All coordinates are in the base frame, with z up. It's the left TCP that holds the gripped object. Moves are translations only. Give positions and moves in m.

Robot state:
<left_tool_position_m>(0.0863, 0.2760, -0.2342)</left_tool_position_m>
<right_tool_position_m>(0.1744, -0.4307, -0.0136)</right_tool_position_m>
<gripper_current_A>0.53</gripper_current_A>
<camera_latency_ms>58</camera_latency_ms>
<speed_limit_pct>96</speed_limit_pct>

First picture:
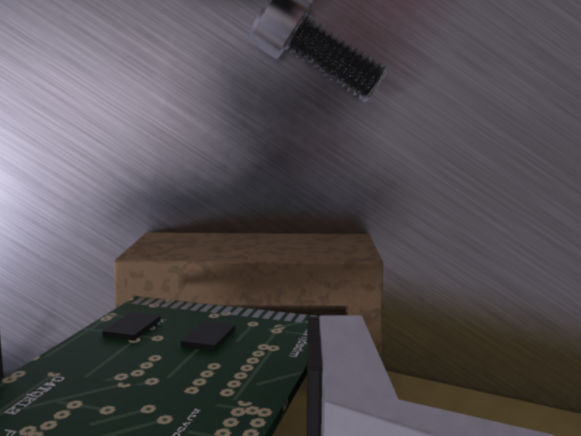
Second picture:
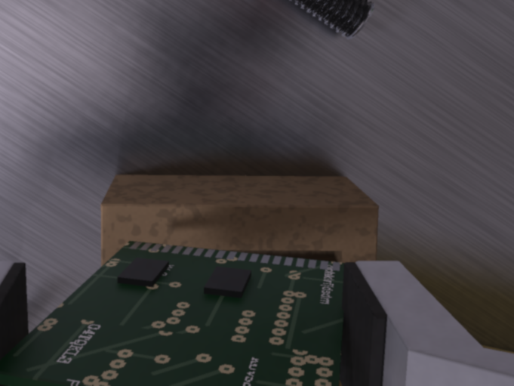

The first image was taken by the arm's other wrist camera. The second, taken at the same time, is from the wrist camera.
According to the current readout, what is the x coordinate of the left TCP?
0.0863 m
